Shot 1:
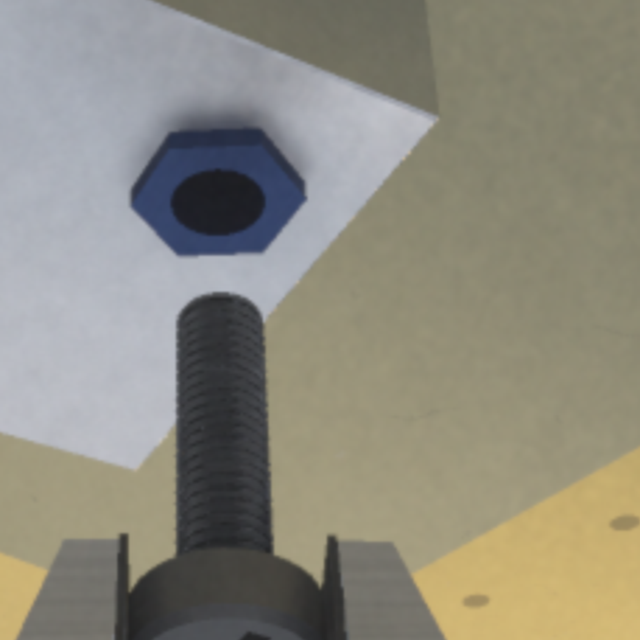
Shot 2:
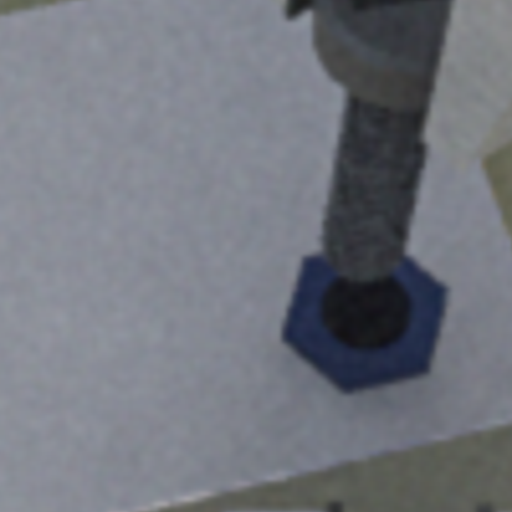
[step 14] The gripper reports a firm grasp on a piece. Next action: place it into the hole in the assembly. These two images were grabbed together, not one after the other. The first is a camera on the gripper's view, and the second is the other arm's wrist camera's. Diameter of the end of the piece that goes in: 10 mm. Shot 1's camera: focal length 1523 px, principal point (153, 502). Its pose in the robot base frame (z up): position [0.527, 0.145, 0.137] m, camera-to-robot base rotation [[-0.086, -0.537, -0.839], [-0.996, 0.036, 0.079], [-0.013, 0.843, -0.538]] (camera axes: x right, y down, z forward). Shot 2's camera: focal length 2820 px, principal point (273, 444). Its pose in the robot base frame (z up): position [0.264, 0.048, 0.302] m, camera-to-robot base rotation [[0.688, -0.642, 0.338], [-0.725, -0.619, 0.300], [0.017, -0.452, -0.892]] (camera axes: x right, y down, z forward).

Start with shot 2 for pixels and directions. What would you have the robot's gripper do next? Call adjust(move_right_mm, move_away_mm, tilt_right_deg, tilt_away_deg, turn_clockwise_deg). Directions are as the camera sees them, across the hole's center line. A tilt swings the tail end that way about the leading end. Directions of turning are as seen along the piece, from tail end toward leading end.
adjust(1.0, 1.3, -3, -4, 0)
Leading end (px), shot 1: (220, 320)
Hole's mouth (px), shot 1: (218, 203)
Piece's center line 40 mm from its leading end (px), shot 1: (226, 620)
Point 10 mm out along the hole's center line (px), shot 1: (218, 268)
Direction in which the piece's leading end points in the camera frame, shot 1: [0.01, -0.79, 0.61]
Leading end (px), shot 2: (362, 246)
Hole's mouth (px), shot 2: (366, 309)
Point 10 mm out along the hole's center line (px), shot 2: (370, 266)
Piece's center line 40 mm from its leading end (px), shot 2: (406, 24)
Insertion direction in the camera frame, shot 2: [-0.02, 0.45, 0.89]
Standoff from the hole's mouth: 16.3 mm
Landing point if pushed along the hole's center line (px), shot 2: (356, 317)
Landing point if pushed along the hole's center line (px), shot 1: (218, 213)
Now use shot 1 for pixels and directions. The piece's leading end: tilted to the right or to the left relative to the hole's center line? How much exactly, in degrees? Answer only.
0°
